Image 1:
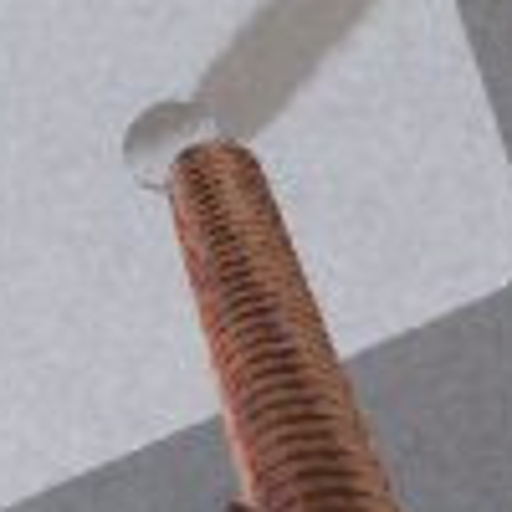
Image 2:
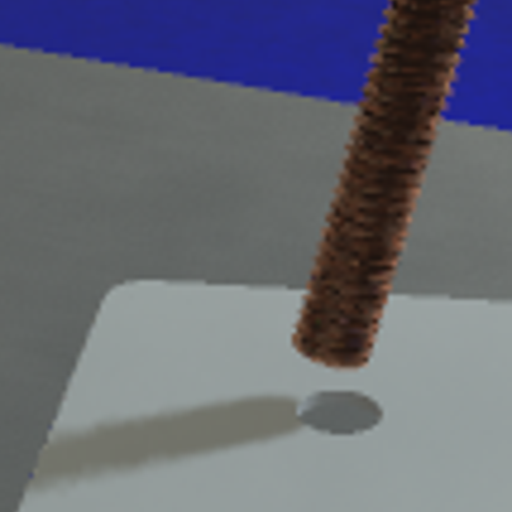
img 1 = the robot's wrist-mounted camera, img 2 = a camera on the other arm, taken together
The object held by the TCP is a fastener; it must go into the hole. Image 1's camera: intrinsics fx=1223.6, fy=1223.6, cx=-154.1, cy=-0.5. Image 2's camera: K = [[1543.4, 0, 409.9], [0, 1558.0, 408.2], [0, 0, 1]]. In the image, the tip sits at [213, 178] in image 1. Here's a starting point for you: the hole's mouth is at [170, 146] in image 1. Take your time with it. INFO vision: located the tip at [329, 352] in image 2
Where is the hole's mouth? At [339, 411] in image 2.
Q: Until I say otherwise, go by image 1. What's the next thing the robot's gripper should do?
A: Swing the fastener's tail end 9.3° right and 10.7° up in the image, pivoting on its tip. Move the fastener 3.3 mm left and 1.3 mm up in the image. Then push it straight in.
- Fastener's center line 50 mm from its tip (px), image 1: [282, 393]
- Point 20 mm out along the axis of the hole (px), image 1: [212, 191]
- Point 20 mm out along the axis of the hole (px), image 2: [343, 320]
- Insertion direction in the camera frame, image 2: [-0.06, 0.86, 0.51]
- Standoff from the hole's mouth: 11.6 mm
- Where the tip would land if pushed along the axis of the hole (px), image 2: [327, 404]
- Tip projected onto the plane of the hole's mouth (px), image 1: [189, 153]
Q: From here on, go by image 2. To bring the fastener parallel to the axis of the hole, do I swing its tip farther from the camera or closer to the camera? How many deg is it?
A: Farther, 5.6°
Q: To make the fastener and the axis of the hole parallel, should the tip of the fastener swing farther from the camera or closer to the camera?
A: Farther
